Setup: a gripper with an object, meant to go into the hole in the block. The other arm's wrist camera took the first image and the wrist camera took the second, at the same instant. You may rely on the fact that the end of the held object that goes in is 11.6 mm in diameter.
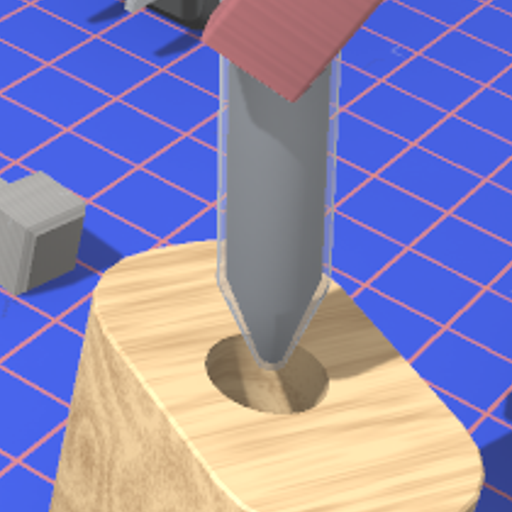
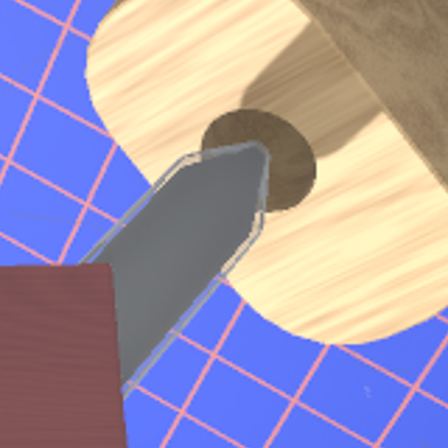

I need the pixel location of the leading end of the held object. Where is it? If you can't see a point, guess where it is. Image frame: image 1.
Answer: (270,362)
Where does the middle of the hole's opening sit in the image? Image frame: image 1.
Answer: (267,373)
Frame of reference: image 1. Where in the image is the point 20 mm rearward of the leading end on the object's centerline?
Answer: (275,199)
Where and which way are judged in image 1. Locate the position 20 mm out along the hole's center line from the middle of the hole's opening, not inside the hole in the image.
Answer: (307,216)
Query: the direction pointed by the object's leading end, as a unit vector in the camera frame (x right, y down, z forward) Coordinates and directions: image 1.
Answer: [-0.01, 0.86, 0.50]
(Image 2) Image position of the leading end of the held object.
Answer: (257,152)
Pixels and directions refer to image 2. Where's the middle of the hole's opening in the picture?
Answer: (257,161)
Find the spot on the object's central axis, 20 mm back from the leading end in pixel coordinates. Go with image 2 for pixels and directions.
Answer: (171,249)
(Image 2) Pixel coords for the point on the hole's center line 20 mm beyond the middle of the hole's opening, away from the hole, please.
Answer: (205,267)
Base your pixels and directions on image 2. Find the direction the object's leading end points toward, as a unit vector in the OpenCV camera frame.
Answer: [0.53, -0.36, 0.76]
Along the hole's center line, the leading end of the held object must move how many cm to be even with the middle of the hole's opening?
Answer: 0.04 cm
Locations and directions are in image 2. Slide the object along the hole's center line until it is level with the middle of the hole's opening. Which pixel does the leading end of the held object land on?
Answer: (258,150)
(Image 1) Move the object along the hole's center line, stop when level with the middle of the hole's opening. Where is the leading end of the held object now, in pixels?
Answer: (270,365)
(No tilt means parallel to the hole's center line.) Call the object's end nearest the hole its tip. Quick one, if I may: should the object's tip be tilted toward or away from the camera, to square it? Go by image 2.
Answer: Away
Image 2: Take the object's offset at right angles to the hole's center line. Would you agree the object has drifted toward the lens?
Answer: Yes
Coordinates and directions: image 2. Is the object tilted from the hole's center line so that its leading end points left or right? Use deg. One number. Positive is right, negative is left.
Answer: +10
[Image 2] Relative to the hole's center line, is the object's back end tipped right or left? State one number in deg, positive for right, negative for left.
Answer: -10
